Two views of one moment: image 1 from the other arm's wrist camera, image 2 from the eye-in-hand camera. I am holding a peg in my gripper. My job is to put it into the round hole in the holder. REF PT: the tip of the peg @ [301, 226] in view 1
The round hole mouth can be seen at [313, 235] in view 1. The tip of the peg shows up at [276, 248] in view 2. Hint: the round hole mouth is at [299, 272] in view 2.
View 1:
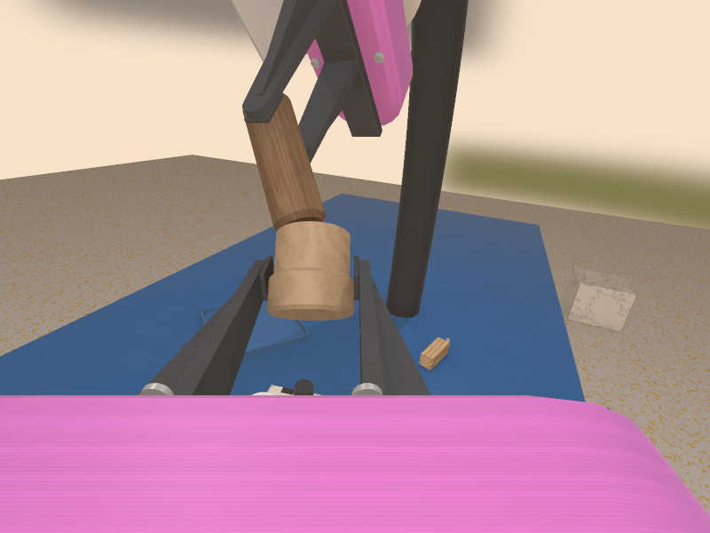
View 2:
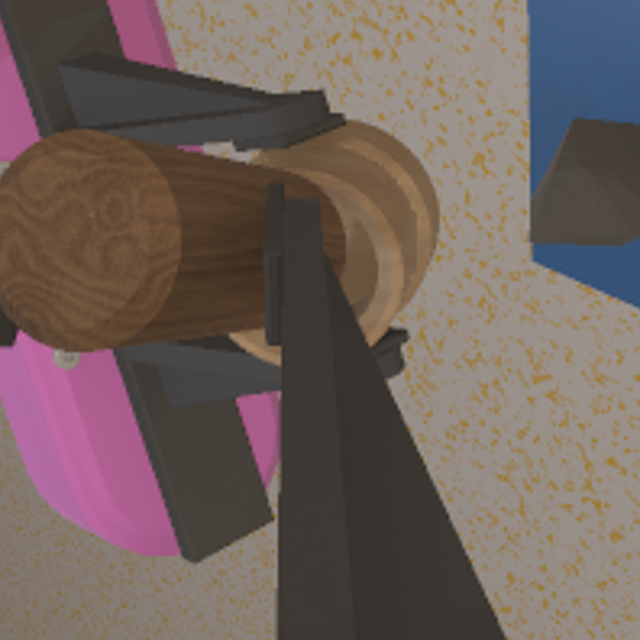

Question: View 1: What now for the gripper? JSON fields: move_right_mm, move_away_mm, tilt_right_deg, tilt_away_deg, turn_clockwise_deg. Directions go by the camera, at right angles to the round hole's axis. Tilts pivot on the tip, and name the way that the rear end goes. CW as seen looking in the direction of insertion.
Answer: {"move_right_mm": 4.4, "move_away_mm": 0.5, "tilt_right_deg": 17, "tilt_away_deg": 0, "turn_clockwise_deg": 0}
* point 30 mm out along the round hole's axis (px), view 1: [316, 162]
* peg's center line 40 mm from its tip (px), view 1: [274, 133]
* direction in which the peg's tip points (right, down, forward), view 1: [0.29, 0.93, -0.23]
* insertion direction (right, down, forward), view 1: [0.00, 0.96, -0.28]
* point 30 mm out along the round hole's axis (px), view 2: [239, 353]
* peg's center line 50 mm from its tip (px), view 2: [88, 241]
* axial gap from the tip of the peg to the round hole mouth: 2.9 mm
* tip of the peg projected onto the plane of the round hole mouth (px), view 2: [281, 242]
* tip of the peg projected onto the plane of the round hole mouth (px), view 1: [301, 234]
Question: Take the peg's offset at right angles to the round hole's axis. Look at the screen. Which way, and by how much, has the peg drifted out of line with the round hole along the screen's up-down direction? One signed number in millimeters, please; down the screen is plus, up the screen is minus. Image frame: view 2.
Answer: -3.8 mm
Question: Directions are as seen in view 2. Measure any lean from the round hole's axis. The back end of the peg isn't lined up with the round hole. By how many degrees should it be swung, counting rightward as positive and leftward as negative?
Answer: +7°
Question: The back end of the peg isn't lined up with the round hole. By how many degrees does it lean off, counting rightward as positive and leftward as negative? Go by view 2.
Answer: -7°
